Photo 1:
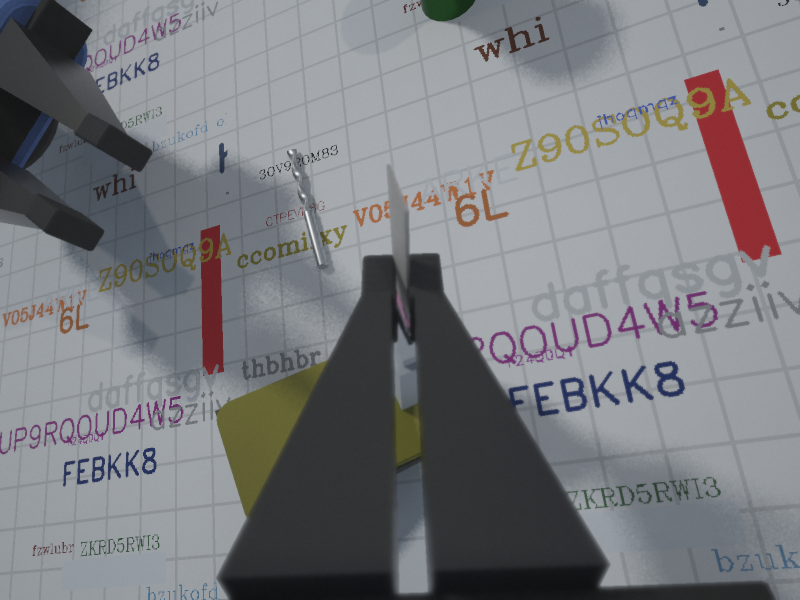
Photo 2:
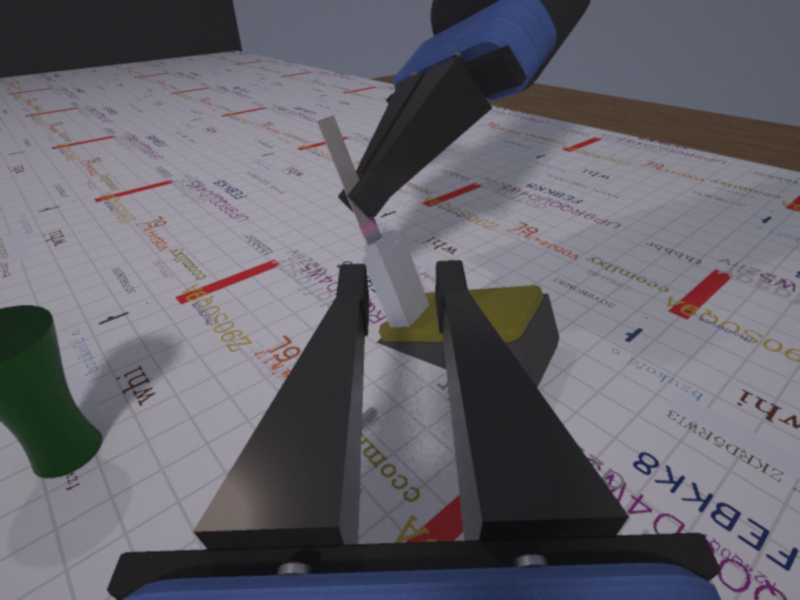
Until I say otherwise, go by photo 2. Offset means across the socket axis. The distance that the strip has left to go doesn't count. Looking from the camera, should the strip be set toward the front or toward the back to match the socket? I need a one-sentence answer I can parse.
It should be set toward the back.
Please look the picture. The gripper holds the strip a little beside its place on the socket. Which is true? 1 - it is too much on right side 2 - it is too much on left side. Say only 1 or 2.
2
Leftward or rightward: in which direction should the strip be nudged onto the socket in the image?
Rightward
